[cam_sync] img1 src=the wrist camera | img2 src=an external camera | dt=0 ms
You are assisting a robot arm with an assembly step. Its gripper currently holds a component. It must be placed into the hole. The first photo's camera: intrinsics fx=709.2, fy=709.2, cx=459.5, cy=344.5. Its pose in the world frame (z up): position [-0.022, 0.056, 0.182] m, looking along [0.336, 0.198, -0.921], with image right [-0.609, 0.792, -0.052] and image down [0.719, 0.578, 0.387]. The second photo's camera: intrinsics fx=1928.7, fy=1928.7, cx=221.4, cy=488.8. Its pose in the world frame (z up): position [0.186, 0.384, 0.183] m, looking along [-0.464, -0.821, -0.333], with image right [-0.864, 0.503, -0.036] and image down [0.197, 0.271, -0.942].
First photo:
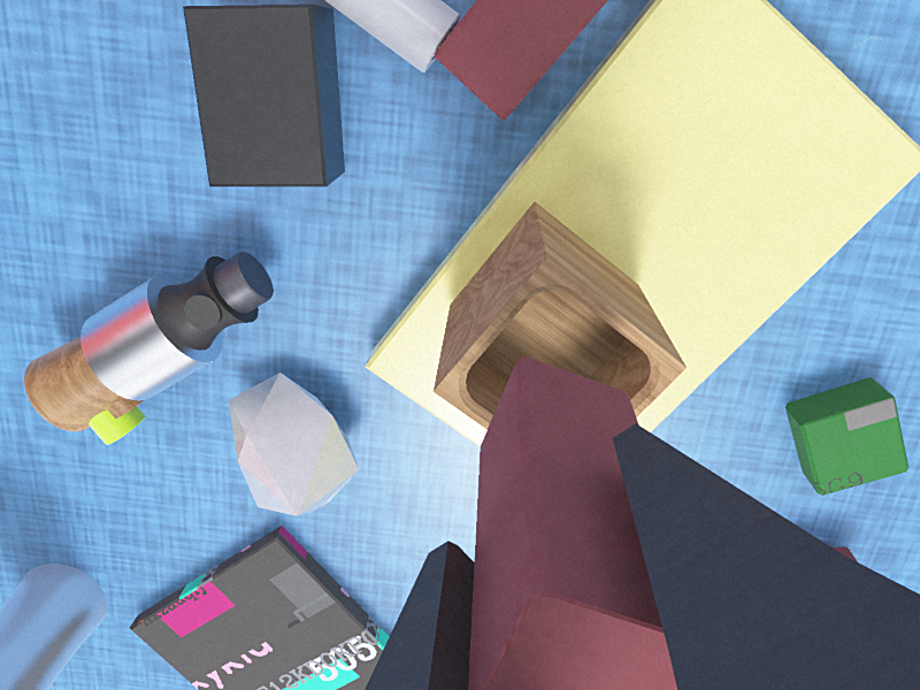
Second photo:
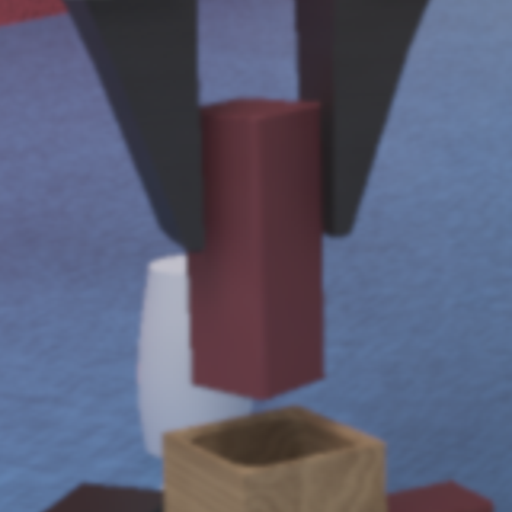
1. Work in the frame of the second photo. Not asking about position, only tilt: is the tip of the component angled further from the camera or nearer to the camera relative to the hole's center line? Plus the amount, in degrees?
0 deg

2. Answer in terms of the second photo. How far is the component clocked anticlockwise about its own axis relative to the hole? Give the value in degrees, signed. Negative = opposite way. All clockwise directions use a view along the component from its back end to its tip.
18

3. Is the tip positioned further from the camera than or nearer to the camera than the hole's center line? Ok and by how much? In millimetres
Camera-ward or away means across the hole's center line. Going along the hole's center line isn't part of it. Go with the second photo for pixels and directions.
Nearer, 1 mm

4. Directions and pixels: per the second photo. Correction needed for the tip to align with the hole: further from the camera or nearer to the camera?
Further

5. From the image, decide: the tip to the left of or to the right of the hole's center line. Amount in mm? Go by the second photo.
Left, 2 mm

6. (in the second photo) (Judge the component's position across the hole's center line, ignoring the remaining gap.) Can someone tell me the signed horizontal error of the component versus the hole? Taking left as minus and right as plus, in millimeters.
-2 mm

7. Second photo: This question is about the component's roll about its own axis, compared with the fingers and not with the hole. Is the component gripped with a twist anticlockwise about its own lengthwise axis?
Yes
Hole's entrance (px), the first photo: [557, 380]
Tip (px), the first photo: [553, 423]
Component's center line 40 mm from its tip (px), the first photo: [580, 616]
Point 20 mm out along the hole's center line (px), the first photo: [568, 441]
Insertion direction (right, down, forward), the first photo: [0.05, -0.39, 0.92]
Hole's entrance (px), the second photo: [271, 437]
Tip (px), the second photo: [258, 381]
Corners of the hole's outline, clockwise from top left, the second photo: [179, 433], [293, 409], [366, 441], [248, 468]
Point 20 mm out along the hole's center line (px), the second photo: [268, 331]
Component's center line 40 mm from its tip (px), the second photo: [251, 160]
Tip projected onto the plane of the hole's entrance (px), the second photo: [260, 440]
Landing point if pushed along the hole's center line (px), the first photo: [548, 391]

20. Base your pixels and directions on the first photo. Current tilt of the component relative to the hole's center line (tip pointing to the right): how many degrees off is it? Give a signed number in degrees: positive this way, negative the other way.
0
